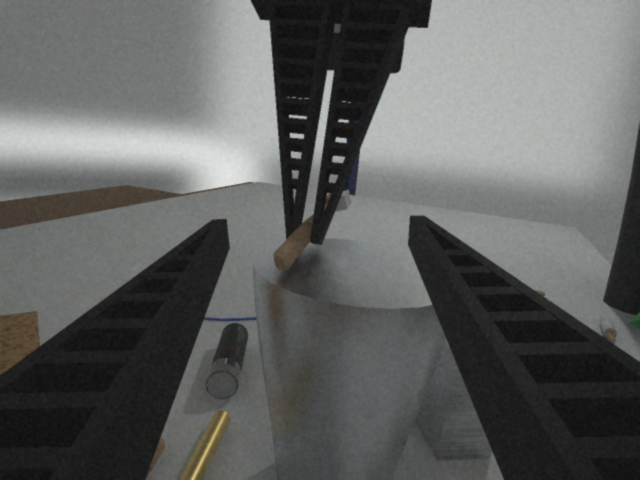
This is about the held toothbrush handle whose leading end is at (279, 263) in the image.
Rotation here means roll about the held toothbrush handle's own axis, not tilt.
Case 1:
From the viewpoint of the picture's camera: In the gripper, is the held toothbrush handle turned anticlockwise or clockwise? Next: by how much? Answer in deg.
18 deg anticlockwise

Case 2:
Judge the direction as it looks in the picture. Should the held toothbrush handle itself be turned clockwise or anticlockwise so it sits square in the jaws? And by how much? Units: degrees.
18 deg clockwise

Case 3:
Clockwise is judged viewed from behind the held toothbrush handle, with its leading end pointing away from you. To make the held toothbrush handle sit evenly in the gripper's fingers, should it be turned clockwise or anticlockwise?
Anticlockwise

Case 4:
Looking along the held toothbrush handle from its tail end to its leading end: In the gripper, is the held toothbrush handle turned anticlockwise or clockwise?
Clockwise
